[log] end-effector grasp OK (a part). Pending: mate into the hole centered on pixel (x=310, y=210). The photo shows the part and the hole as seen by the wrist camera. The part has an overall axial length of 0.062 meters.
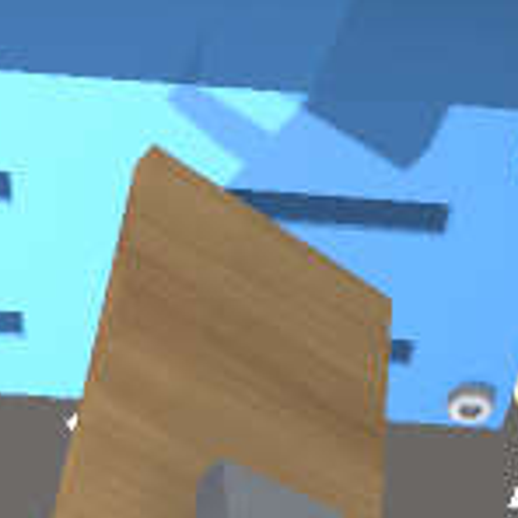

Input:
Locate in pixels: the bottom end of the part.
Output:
(268, 233)
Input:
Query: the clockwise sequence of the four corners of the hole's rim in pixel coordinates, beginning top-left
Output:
(172, 186), (451, 207), (444, 233), (171, 213)
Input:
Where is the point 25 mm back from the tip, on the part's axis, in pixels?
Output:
(244, 416)
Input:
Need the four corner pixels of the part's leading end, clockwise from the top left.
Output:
(154, 141), (392, 298), (370, 314), (134, 163)
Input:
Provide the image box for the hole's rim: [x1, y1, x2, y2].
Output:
[171, 186, 451, 233]
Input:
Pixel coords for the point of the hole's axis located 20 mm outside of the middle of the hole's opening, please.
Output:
(309, 338)
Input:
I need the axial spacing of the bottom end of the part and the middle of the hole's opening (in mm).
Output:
13 mm
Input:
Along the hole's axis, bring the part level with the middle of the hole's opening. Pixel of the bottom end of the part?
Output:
(271, 151)
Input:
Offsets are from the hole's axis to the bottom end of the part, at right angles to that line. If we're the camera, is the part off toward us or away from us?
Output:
toward us
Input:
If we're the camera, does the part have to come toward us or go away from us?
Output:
away from us
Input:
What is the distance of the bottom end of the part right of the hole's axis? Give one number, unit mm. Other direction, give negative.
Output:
-4
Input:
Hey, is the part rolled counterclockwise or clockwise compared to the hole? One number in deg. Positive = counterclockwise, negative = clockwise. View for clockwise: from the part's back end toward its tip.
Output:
-33
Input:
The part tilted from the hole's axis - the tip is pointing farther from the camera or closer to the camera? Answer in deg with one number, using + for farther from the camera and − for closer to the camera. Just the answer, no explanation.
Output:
0
